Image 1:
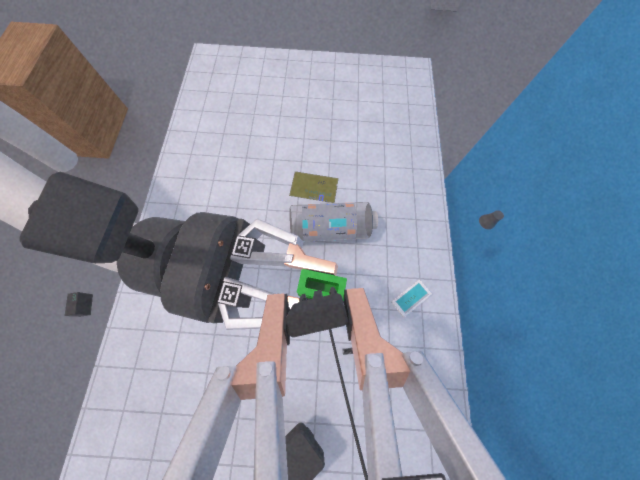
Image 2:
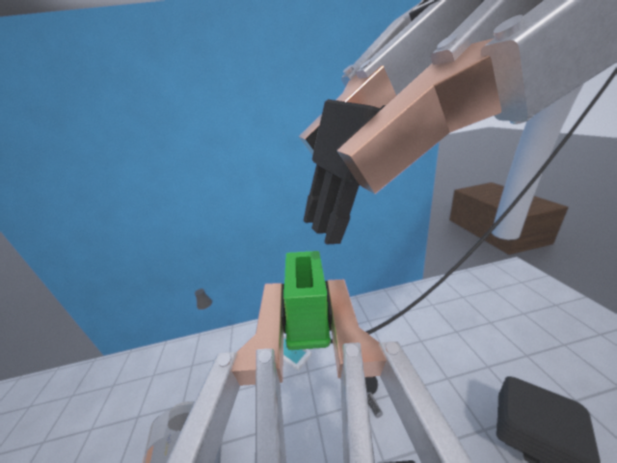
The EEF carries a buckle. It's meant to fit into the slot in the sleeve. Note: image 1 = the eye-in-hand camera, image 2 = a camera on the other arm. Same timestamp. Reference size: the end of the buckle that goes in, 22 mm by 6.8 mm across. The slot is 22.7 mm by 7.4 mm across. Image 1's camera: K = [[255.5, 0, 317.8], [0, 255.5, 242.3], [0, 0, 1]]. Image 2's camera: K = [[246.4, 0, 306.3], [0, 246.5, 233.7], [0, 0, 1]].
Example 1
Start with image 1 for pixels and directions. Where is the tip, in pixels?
[319, 295]
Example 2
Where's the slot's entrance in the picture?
[321, 285]
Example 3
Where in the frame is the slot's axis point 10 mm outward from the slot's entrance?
[322, 284]
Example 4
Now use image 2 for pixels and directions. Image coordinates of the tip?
[320, 231]
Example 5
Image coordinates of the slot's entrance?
[303, 270]
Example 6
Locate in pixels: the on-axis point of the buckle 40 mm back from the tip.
[349, 126]
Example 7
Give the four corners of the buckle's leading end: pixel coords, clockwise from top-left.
[302, 220], [315, 220], [341, 243], [326, 244]
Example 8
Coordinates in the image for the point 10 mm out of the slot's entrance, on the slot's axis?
[302, 251]
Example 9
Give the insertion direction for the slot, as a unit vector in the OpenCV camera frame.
[0.04, 0.87, 0.48]
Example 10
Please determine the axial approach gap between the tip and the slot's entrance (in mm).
19.4 mm
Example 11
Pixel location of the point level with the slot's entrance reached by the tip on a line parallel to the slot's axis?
[321, 270]
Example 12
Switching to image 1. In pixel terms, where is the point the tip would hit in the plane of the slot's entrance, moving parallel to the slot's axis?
[319, 296]
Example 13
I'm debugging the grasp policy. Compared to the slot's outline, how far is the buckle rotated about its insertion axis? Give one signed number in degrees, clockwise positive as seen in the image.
-25°
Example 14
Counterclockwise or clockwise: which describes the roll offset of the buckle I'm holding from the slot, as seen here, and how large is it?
Counterclockwise, 25°.
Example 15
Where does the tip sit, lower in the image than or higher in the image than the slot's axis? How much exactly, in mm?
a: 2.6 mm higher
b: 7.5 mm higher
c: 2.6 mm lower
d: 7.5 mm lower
d
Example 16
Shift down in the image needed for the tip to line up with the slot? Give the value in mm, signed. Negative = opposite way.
-7.5
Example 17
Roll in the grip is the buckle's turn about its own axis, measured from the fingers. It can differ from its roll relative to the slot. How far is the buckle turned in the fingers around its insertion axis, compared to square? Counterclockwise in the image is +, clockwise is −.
10°
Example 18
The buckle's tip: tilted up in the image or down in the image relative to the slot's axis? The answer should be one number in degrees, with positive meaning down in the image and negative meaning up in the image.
-15
